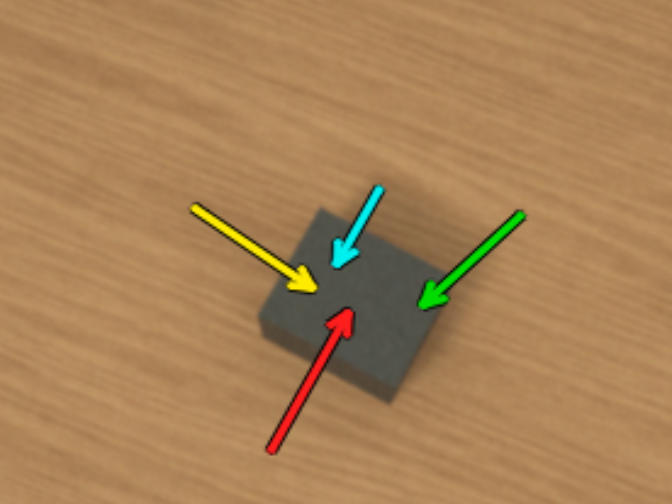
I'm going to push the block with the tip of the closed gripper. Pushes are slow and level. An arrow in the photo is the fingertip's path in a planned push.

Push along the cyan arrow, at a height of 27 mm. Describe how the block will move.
It slides, and turns counterclockwise by about 20° (seen from above).
